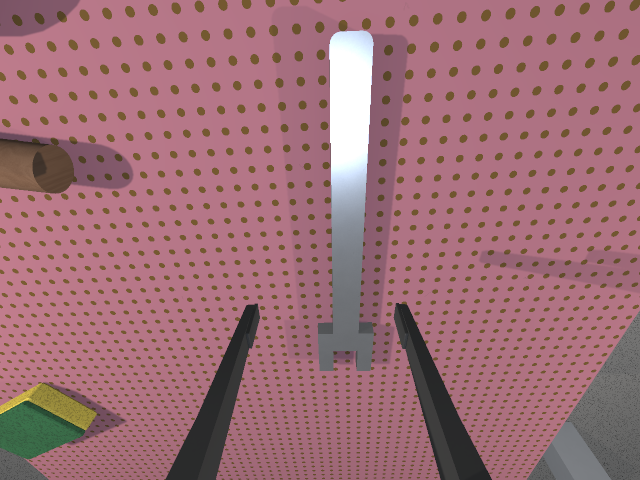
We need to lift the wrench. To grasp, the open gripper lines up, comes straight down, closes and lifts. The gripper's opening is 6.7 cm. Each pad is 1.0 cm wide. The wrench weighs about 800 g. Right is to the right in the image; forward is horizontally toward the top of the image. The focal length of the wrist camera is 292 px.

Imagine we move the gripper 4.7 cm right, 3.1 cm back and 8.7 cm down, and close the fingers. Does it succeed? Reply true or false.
false
